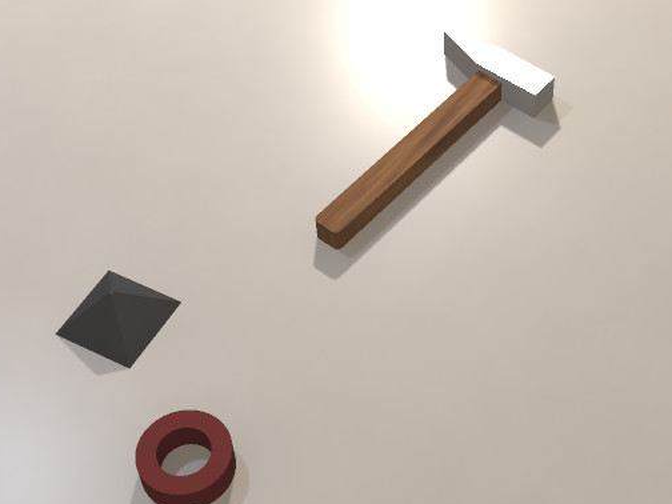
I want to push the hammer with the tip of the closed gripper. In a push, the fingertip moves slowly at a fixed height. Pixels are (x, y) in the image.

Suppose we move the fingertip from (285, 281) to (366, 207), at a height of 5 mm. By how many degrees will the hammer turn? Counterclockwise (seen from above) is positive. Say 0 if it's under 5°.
0
